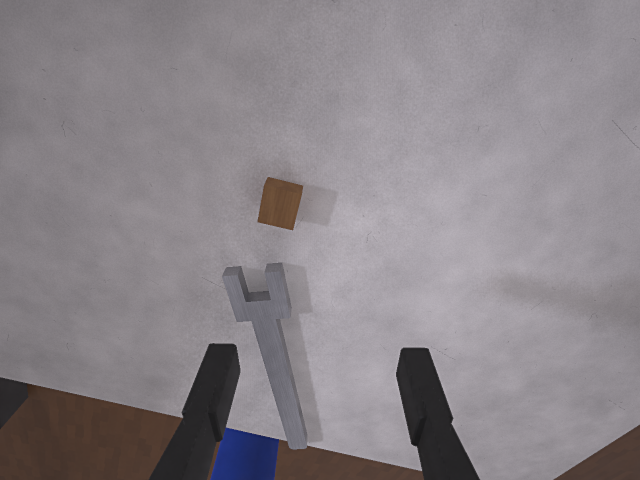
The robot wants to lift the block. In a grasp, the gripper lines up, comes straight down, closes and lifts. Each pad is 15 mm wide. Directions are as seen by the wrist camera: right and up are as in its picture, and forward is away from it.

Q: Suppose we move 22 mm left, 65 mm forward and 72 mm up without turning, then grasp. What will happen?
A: It's held firmly, and lifts cleanly.

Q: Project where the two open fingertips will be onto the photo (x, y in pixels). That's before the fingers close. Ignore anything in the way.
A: (229, 203) and (336, 205)

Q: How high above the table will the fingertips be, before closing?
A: 7 mm
